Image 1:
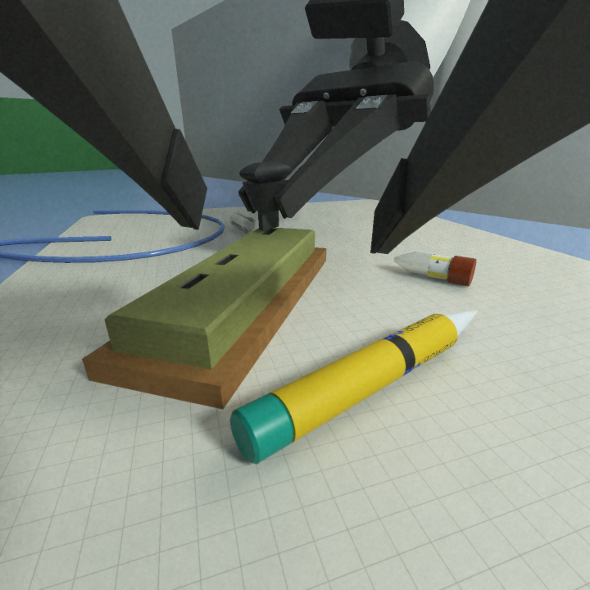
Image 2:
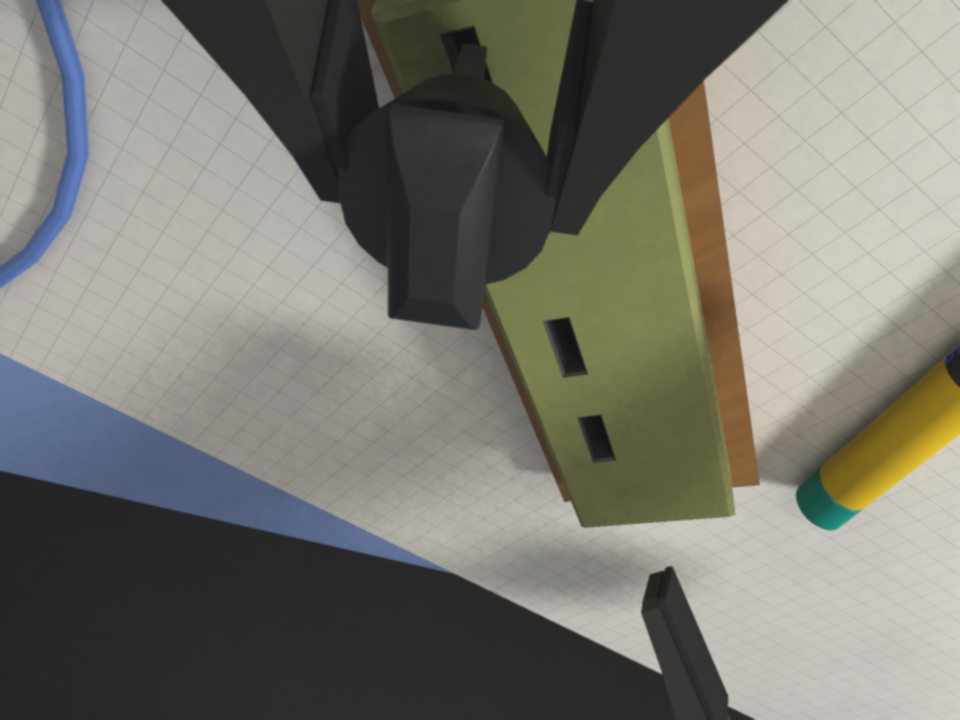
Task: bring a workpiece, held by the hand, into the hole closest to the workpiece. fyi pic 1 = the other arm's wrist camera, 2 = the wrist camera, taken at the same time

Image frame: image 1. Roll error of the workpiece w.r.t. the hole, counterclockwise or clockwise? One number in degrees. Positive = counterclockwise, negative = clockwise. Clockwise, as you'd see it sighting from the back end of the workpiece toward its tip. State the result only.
-22.5
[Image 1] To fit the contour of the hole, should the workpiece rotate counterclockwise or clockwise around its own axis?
counterclockwise
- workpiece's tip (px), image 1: x=269, y=228
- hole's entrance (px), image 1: x=269, y=231
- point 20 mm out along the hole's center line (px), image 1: x=268, y=202
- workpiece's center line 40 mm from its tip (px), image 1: x=266, y=168
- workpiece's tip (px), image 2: x=471, y=89
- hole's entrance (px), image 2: x=474, y=81
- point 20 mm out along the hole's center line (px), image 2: x=459, y=146
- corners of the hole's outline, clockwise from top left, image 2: x=444, y=37, x=471, y=30, x=502, y=122, x=477, y=128
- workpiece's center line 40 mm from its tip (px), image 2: x=436, y=240
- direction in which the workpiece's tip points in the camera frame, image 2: [0.11, -0.73, 0.67]
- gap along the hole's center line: 0.25 cm
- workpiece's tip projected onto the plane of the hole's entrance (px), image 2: x=473, y=82
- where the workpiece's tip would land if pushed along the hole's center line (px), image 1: x=269, y=231
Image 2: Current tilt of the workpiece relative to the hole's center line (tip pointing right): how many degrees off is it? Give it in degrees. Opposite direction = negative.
0.1
